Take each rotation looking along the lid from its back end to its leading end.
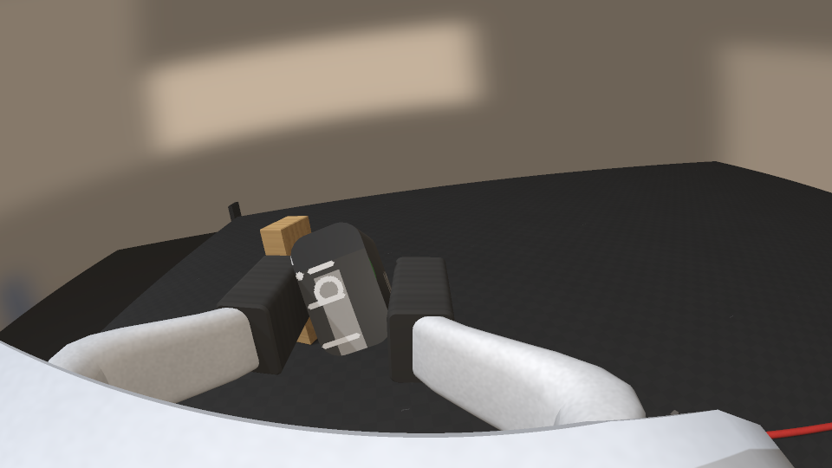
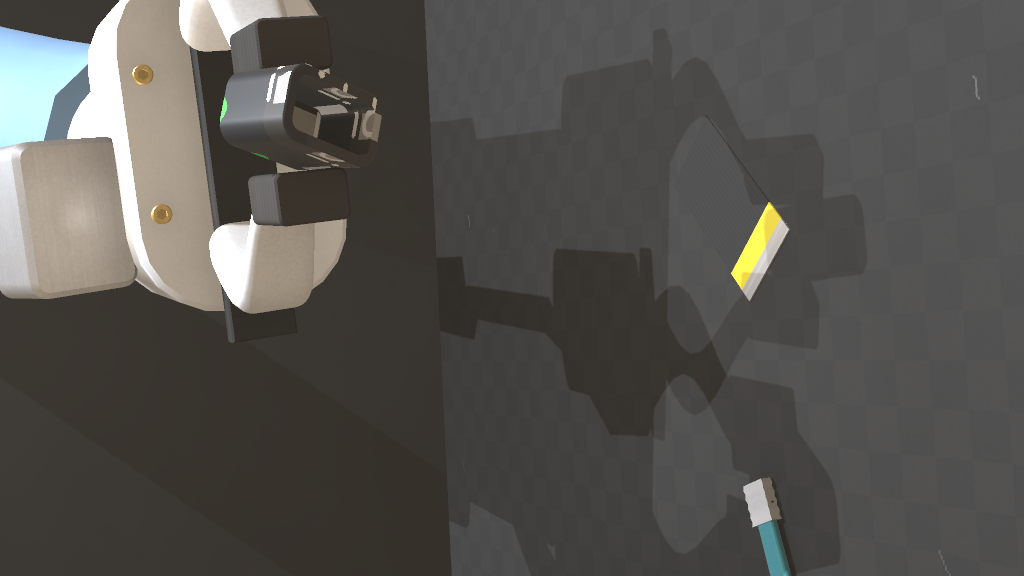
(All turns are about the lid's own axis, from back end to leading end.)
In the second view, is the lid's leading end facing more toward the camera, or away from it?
Toward
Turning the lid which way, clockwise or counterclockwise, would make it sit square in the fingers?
Clockwise
